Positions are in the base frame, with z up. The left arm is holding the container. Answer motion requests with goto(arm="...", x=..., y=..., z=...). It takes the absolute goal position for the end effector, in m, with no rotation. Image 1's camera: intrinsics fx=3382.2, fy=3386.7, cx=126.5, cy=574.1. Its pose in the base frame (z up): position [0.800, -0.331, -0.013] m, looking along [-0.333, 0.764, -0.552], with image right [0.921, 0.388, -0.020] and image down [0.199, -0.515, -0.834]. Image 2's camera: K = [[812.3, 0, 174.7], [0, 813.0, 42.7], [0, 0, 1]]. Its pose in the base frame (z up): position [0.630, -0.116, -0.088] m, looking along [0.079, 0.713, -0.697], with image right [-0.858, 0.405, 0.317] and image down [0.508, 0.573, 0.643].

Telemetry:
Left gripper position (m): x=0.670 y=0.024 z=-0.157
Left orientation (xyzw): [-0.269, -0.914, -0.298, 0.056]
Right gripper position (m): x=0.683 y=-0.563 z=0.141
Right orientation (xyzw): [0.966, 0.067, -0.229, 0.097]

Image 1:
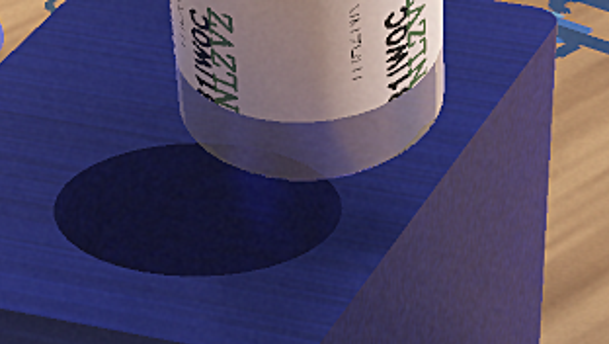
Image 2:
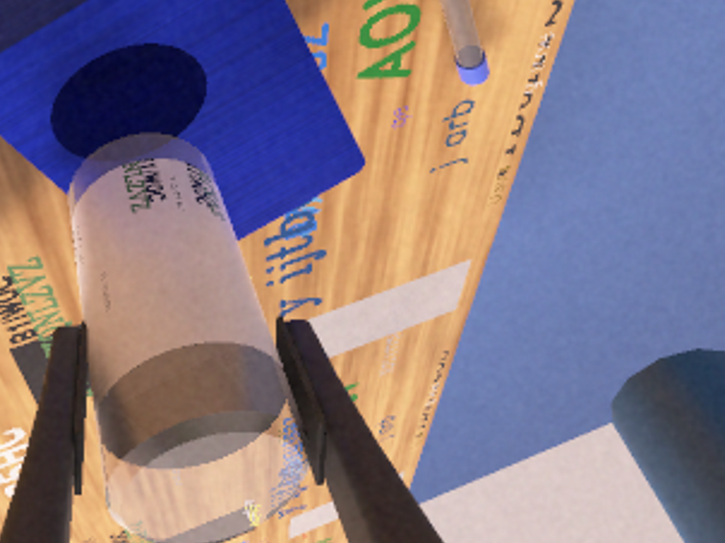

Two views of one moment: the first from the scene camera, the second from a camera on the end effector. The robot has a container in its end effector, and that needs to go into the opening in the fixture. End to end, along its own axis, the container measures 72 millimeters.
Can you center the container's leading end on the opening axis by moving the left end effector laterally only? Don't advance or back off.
goto(arm="left", x=0.661, y=0.007, z=-0.157)

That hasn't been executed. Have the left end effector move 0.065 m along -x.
goto(arm="left", x=0.605, y=0.024, z=-0.157)
